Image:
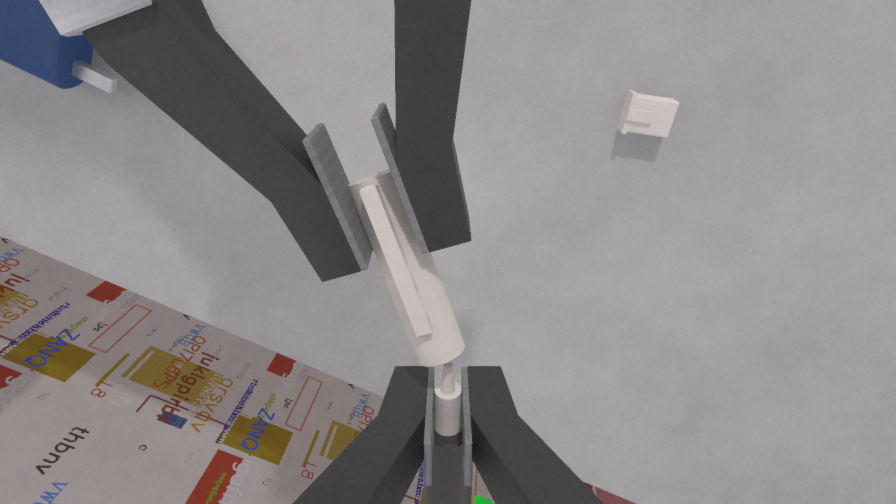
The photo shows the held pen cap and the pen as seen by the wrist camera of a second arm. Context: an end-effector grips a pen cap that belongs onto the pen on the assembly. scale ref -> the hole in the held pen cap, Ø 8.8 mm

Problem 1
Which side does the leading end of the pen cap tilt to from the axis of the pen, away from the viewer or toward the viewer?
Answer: Toward
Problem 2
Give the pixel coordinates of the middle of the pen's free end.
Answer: [447, 364]
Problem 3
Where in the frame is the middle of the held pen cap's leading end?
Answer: [441, 353]
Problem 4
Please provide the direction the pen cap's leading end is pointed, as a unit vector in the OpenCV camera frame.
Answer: [0.33, 0.91, 0.26]
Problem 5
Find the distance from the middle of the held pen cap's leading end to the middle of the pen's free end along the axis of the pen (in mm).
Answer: 3.4 mm
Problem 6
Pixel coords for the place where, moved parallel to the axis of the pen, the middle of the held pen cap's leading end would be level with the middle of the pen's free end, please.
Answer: [441, 364]
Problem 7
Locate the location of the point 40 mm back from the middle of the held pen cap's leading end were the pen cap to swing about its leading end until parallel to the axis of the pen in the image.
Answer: [440, 199]
